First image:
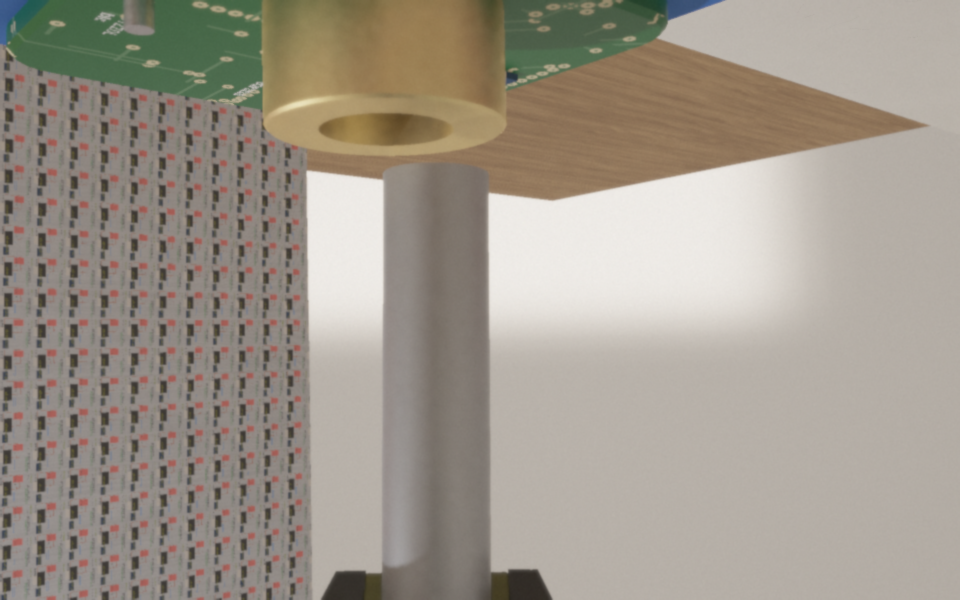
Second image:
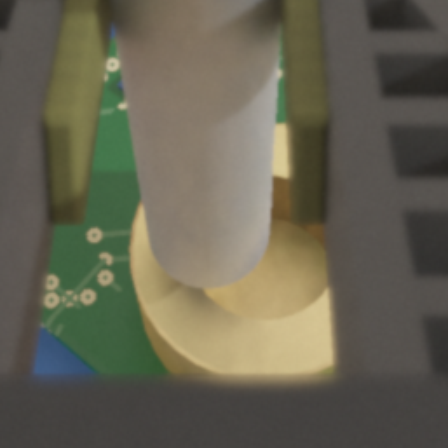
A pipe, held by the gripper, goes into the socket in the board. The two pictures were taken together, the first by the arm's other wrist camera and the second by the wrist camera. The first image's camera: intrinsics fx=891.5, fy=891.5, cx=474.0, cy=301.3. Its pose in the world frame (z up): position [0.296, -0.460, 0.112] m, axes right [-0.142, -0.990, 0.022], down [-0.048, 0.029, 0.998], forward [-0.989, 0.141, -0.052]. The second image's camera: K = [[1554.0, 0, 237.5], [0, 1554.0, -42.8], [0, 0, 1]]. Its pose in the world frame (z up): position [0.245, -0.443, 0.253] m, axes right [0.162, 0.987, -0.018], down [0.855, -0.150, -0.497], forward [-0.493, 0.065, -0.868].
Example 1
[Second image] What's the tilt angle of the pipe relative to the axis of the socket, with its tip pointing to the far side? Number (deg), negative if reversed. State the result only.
1.5
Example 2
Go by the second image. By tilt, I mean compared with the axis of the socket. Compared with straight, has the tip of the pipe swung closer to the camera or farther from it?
farther
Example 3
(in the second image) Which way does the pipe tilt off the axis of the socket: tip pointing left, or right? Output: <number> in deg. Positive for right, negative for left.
-0.9
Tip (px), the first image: [436, 174]
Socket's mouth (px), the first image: [386, 130]
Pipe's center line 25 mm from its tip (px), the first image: [436, 371]
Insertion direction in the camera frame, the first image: [-0.02, -1.00, 0.05]
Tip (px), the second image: [208, 228]
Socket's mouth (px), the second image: [264, 245]
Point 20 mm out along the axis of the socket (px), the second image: [264, 179]
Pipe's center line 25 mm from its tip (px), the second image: [204, 145]
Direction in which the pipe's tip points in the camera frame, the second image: [0.00, 0.47, 0.88]
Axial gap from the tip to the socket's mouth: 5.8 mm
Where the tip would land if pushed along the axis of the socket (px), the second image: [210, 246]
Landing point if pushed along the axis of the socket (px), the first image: [435, 129]
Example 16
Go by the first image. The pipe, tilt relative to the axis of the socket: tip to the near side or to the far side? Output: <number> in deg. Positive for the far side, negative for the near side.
1.4
